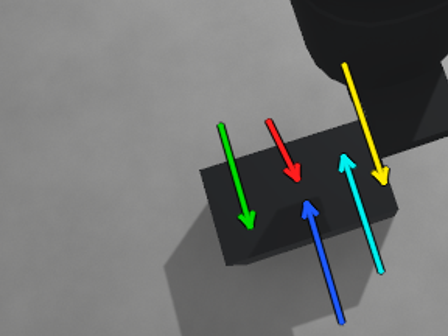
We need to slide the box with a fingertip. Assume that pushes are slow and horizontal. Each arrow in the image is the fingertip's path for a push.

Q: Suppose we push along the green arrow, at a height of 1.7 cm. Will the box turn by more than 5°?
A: Yes.
